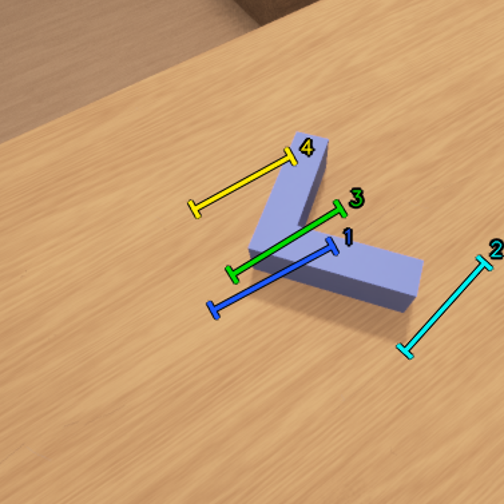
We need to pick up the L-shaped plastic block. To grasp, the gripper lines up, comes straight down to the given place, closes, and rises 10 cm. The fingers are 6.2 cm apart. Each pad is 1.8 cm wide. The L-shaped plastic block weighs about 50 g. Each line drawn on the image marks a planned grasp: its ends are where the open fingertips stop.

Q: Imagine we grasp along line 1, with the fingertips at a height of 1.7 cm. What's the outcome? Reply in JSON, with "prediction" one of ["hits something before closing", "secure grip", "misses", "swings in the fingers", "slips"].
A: {"prediction": "hits something before closing"}
